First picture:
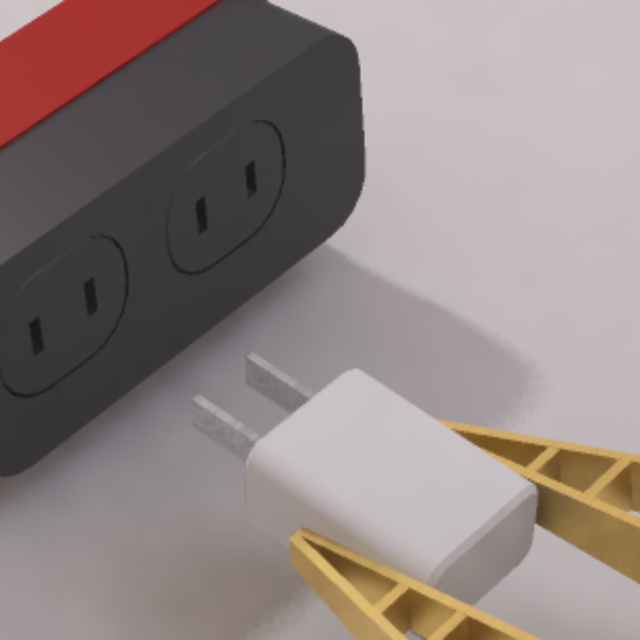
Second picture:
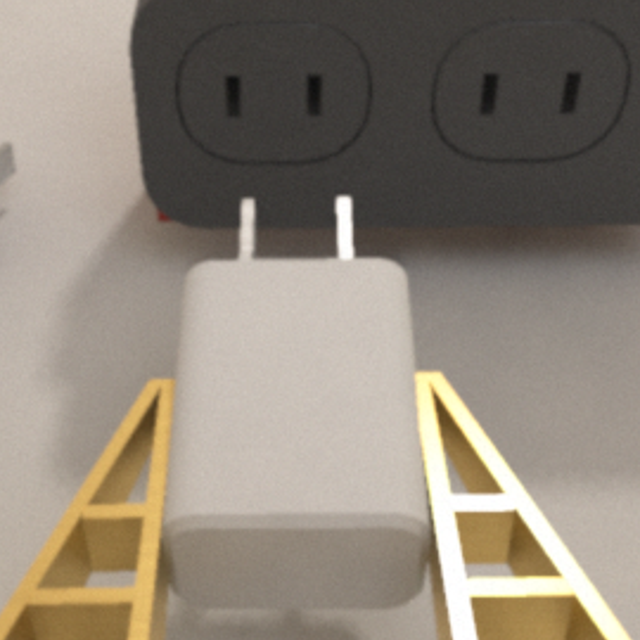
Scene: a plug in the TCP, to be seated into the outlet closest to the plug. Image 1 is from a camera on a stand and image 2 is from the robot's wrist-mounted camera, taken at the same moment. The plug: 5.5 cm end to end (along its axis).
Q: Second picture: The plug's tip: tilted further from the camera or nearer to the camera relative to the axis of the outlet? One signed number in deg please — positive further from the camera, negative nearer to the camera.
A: -8.0

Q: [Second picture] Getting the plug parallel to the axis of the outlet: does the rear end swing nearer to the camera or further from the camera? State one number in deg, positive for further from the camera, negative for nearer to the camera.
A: -8.0

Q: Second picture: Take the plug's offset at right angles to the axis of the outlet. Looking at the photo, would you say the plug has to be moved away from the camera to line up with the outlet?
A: No
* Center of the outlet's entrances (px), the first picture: (63, 316)
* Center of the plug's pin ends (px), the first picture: (219, 387)
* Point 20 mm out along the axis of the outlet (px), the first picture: (153, 363)
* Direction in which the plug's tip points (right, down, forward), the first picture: [-0.78, -0.49, 0.38]
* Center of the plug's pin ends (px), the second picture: (296, 214)
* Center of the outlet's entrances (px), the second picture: (273, 96)
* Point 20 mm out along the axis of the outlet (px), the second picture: (274, 163)
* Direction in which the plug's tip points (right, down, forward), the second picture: [0.01, -0.75, 0.67]
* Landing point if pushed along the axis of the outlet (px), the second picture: (292, 102)
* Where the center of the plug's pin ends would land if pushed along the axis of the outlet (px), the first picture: (77, 312)

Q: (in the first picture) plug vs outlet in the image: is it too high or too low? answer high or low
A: high
